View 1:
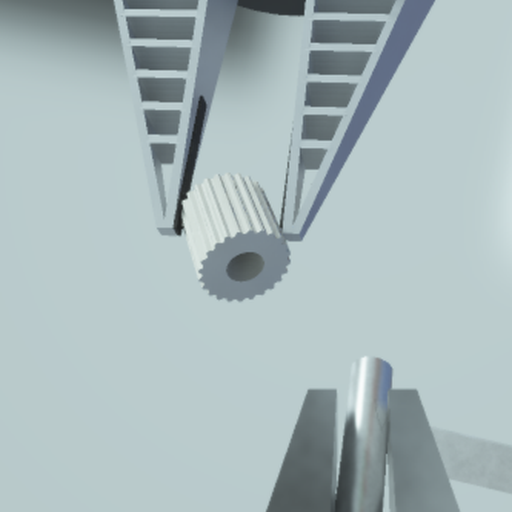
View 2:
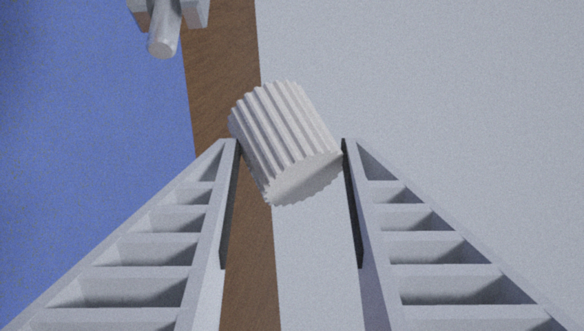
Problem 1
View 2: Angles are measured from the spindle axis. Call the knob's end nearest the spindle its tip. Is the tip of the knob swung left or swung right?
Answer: It's swung left.

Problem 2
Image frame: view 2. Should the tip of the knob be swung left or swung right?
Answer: It should be swung right.

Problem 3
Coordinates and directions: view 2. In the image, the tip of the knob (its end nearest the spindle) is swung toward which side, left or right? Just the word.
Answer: left

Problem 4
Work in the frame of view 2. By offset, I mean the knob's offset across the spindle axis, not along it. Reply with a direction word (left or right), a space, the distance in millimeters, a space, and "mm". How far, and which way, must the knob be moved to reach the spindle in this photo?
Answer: left 25.1 mm

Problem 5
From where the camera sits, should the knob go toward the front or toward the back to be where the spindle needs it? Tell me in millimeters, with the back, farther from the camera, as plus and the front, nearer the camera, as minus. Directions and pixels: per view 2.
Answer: +7.3 mm

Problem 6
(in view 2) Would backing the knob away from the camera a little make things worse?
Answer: No

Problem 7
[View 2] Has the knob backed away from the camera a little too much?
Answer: No
